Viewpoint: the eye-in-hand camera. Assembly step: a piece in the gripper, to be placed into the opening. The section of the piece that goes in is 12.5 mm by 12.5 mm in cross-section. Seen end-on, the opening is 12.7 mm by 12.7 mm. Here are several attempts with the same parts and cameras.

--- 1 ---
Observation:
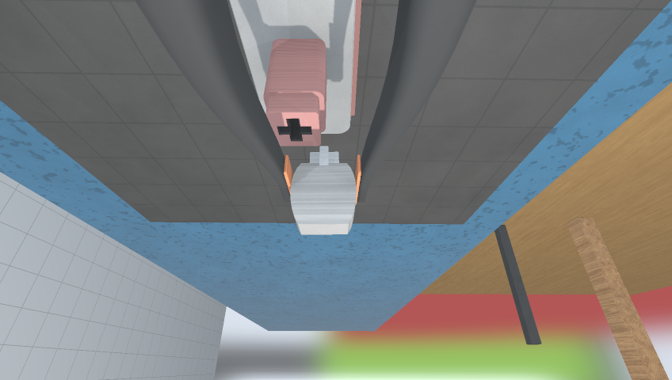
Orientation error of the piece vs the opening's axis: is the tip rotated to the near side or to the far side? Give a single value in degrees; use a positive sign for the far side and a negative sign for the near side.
-3

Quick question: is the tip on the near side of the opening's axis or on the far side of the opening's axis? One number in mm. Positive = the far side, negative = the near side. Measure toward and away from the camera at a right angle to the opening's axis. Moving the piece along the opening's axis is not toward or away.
+9
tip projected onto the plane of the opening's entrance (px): (324, 146)
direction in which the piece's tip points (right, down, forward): [-0.01, -0.89, 0.46]

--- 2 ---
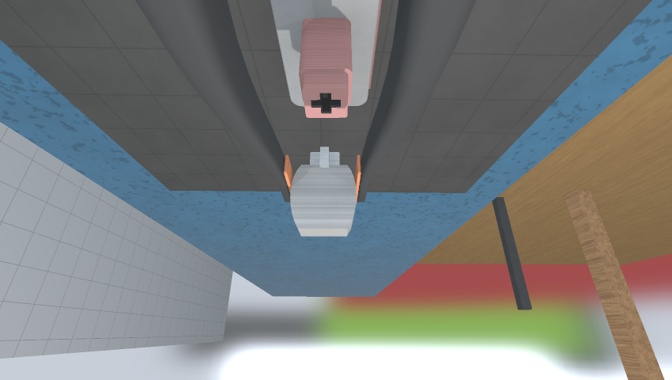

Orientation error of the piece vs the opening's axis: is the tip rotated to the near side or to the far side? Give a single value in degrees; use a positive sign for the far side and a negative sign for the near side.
-3

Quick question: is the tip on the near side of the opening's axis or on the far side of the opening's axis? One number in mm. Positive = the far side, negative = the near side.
0
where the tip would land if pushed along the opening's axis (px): (326, 103)
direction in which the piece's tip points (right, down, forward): [0.00, -0.92, 0.38]

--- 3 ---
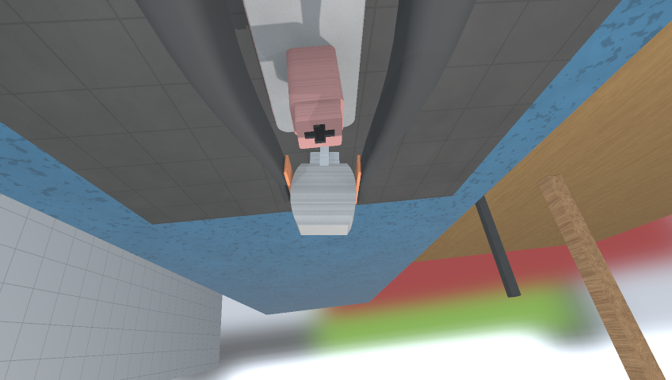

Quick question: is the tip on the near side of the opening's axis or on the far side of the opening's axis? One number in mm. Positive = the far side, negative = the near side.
-2
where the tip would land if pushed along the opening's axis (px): (322, 131)
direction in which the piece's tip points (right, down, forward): [0.00, -0.90, 0.45]

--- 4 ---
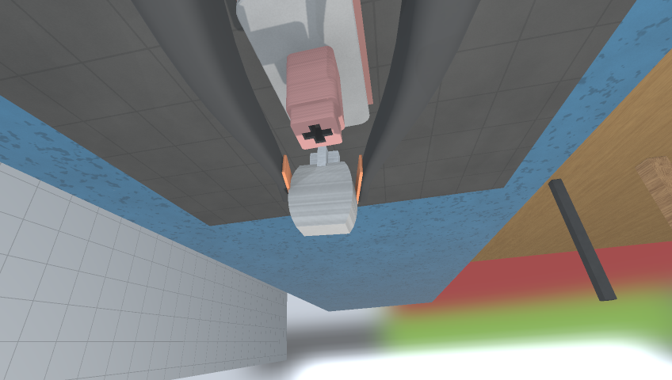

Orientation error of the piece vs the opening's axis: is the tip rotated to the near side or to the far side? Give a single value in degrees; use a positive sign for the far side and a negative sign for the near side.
-1

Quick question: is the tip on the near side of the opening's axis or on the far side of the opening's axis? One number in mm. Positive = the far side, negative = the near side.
-5
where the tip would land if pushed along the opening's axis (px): (323, 127)
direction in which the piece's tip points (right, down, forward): [0.00, -0.90, 0.45]

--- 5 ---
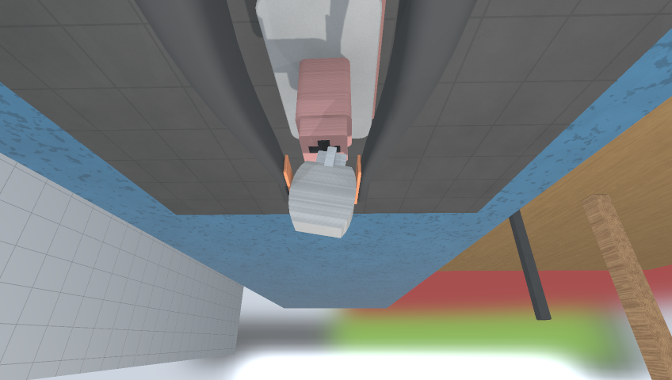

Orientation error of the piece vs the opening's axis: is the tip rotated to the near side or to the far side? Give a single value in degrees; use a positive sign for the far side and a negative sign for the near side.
-1

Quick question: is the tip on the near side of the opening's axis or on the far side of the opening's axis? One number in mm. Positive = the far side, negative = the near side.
-2
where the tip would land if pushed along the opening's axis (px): (332, 146)
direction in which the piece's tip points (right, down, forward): [0.16, -0.89, 0.43]

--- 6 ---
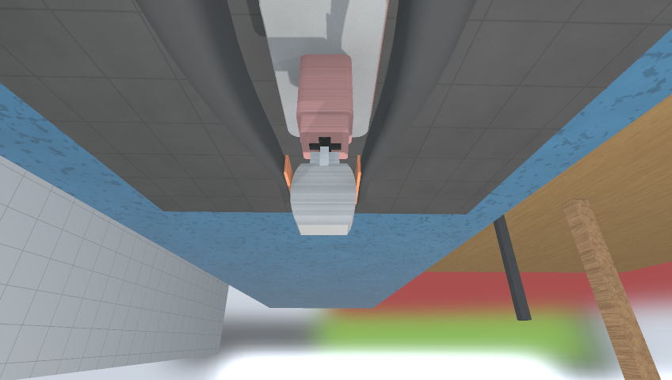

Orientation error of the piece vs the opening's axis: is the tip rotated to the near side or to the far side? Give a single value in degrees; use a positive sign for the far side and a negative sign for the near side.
0

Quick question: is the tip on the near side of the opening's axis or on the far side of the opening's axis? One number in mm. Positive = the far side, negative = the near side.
0
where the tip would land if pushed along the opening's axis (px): (325, 146)
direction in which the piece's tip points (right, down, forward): [0.00, -0.90, 0.45]

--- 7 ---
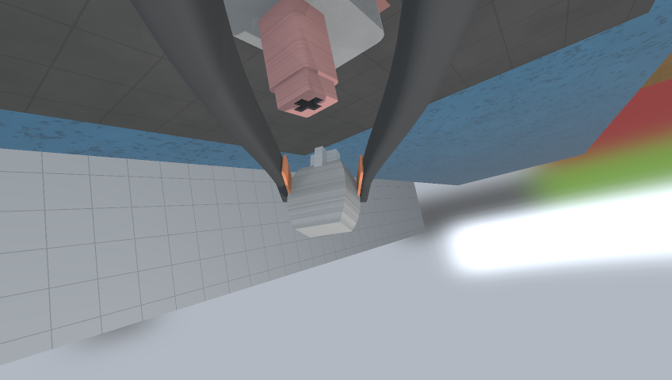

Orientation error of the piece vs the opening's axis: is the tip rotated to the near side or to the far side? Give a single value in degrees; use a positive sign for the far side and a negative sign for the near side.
+18

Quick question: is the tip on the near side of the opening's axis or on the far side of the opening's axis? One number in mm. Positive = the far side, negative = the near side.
-2
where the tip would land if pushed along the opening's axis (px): (314, 101)
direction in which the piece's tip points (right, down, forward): [0.00, -0.90, 0.45]

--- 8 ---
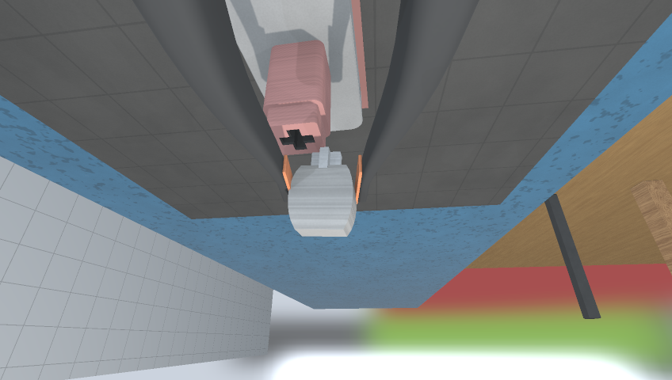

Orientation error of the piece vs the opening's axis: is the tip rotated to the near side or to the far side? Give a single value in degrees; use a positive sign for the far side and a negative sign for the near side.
-5

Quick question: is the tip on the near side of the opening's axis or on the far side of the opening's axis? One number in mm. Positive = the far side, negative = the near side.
+6
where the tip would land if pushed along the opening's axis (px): (327, 150)
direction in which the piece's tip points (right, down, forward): [0.05, -0.93, 0.37]
